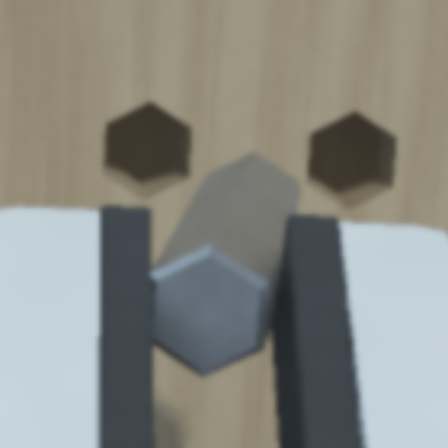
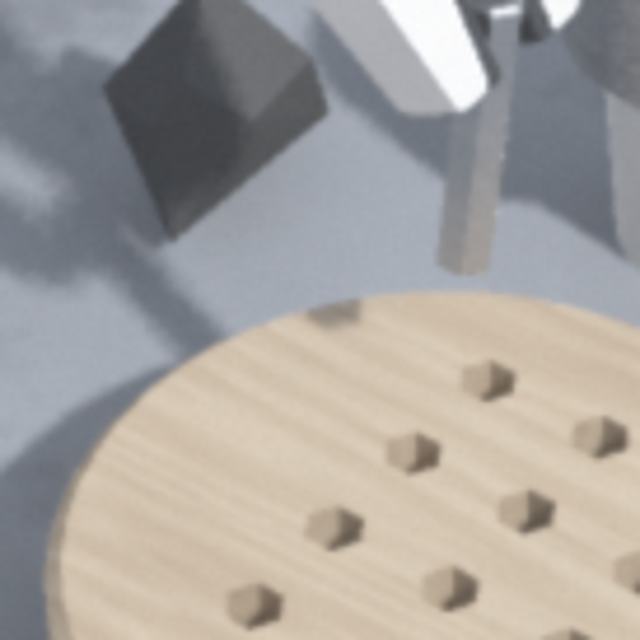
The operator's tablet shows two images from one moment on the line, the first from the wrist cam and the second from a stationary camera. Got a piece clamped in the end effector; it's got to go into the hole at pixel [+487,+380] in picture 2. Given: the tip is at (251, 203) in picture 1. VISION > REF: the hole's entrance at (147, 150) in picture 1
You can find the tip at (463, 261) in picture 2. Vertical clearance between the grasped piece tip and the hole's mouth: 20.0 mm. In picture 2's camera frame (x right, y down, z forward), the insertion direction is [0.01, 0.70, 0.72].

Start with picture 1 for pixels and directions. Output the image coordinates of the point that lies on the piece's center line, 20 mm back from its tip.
(223, 270)

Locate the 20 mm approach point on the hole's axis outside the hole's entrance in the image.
(162, 202)

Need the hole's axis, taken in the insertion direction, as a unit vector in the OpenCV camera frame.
[0.03, -0.20, 0.98]

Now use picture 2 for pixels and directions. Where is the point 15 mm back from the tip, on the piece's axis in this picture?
(478, 132)

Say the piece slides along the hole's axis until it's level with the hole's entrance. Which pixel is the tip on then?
(460, 408)

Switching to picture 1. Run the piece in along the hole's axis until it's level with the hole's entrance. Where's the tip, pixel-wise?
(225, 152)

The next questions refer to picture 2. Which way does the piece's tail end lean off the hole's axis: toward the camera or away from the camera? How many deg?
7.0° away

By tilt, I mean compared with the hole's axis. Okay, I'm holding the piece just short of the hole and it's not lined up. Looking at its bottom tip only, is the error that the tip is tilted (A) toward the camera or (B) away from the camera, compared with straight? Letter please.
A

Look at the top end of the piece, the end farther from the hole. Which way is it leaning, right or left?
Right

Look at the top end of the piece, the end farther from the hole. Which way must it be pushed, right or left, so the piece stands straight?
Left

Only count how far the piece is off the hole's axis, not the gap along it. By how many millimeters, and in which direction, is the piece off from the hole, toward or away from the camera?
4.2 mm toward the camera

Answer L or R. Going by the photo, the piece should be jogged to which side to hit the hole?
R

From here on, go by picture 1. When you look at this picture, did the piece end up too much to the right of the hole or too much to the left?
right

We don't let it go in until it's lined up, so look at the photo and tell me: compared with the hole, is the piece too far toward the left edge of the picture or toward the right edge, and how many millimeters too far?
Toward the right edge, 4.9 mm
